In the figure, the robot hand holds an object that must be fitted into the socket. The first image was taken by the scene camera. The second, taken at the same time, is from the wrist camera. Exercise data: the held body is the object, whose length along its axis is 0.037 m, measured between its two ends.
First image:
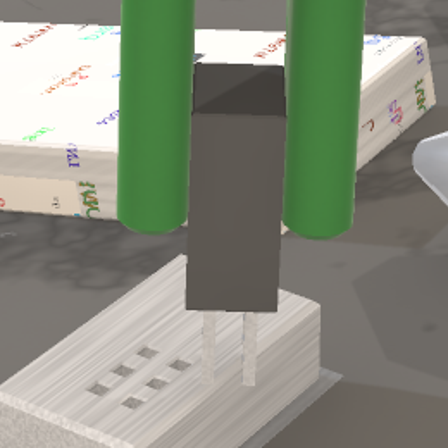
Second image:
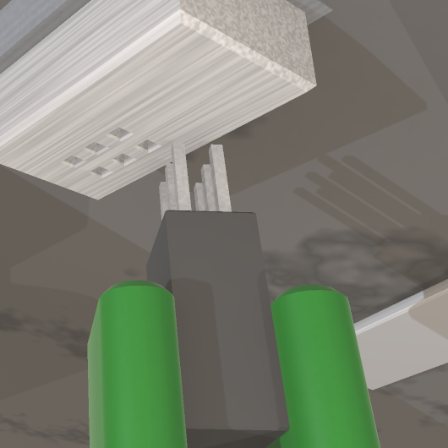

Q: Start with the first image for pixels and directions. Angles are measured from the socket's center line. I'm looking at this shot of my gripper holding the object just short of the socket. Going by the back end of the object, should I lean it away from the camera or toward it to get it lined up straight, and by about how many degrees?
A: Toward the camera, 3°
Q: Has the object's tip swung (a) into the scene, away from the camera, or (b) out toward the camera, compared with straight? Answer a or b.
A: b
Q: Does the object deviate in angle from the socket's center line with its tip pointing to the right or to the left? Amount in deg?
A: 2 deg left
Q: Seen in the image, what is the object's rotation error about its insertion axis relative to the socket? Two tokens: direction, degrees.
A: anticlockwise 34
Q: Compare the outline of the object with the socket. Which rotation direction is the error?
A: Counterclockwise
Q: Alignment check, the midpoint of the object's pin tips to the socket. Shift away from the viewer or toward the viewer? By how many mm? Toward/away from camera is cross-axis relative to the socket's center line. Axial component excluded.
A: 0 mm
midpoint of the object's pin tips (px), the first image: [228, 361]
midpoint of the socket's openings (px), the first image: [140, 375]
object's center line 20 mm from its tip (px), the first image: [233, 217]
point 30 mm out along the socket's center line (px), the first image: [137, 163]
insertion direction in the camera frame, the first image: [-0.01, 0.92, 0.39]
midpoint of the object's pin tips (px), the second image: [189, 166]
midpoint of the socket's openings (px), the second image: [109, 154]
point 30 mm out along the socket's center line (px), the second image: [109, 369]
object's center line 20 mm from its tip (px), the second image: [204, 302]
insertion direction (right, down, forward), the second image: [0.05, -0.86, 0.50]
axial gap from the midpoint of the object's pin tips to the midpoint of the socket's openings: 2 mm
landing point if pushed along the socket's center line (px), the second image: [188, 156]
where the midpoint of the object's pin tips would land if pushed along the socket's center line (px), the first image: [228, 372]
